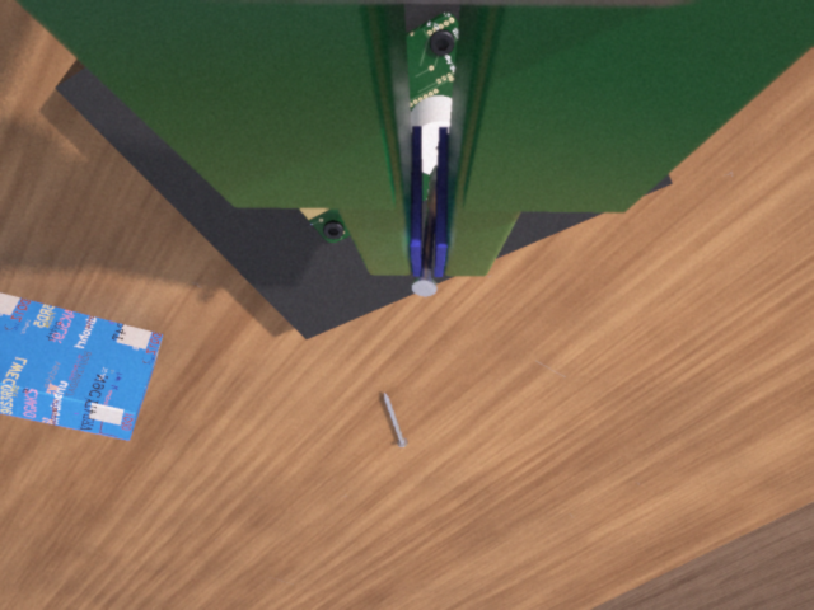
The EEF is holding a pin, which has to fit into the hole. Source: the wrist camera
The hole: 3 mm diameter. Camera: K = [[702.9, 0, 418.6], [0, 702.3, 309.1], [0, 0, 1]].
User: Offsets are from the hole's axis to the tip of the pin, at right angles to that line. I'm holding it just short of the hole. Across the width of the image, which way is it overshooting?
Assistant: To the left.

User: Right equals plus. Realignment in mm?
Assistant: 1.3 mm

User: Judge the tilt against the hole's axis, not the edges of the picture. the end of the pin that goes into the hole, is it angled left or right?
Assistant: right

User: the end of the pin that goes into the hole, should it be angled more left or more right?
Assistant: left

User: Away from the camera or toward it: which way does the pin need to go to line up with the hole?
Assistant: away

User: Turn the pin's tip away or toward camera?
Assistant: away

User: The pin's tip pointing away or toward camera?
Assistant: toward

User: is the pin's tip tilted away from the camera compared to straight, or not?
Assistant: no
